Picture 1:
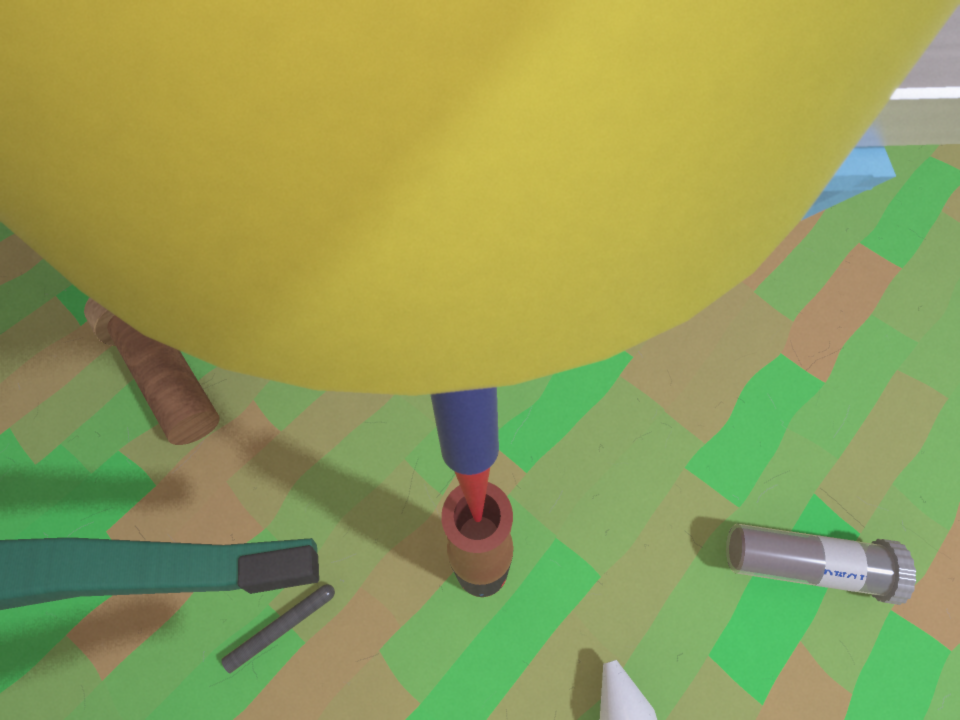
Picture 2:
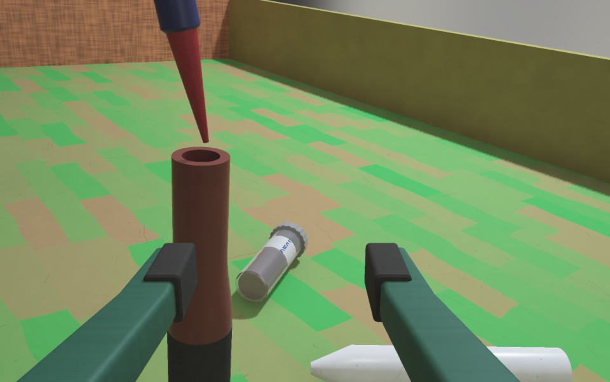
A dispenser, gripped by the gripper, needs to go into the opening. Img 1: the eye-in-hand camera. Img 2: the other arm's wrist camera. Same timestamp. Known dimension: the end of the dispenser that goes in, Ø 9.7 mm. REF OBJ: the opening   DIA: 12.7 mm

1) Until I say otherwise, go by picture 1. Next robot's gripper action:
Swing the dispenser's upper end 13° toward the bottom of the picture, pivoting on its lower end. Move the dispenser 2 mm toward the top of the picture. Then guide it straight in.

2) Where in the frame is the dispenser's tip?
(477,518)

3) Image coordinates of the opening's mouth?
(477,515)

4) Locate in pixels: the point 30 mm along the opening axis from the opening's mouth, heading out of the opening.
(474,490)

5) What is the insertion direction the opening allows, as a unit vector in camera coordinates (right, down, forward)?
[0.01, 0.42, 0.91]

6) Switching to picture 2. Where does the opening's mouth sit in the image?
(201,155)

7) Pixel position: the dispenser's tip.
(206,142)

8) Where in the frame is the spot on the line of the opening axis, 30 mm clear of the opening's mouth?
(201,64)

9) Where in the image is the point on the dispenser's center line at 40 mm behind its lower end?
(178,15)

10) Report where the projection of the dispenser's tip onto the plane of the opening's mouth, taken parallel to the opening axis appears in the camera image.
(206,156)

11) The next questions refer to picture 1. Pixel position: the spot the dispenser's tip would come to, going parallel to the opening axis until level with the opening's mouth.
(478,521)

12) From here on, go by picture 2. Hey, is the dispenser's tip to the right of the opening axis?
Yes

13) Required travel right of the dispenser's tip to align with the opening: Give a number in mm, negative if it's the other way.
-2
